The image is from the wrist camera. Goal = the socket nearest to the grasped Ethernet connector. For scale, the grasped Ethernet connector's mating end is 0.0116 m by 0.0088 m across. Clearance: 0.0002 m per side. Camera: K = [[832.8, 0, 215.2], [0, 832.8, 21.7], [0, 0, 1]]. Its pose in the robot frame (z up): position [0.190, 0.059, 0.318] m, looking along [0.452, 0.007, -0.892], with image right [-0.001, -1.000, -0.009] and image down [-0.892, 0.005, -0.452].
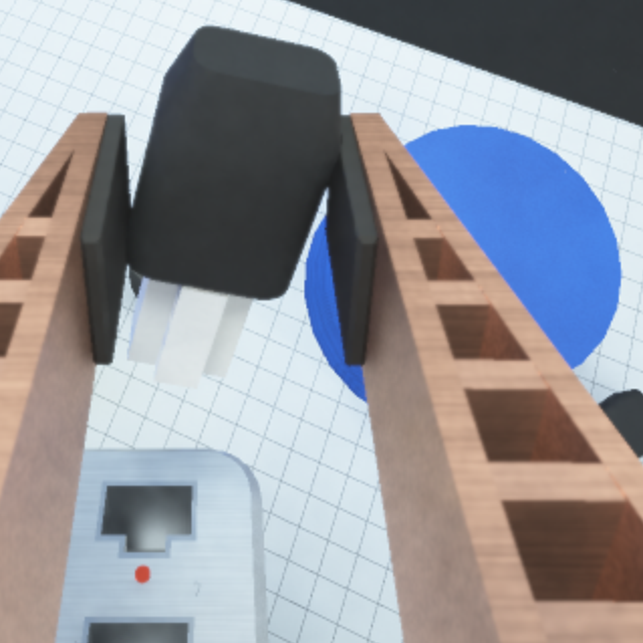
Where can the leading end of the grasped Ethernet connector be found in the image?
(177, 347)
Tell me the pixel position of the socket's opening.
(147, 509)
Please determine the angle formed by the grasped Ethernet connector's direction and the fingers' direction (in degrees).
90°
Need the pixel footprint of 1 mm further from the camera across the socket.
7.1
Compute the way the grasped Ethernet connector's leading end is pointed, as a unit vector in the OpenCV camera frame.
[-0.23, 0.86, 0.45]
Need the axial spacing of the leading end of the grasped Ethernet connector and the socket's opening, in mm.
31.8 mm
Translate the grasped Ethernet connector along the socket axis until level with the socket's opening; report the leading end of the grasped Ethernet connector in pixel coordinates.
(184, 513)
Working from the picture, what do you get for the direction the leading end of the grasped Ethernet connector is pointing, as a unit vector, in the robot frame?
[-0.57, 0.24, -0.79]
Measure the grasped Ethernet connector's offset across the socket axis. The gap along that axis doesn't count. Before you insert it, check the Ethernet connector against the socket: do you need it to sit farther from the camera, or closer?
Farther
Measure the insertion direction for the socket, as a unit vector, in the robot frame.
[-0.59, 0.00, -0.81]
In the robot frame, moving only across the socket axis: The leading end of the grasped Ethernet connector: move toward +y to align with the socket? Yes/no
yes
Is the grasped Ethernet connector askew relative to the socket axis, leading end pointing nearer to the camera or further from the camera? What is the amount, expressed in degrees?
further, 2°
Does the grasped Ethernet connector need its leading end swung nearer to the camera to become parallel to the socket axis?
yes
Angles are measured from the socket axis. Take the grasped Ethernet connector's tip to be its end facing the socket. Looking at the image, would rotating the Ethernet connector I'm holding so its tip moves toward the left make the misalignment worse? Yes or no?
Yes
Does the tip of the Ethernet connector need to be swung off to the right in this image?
Yes.
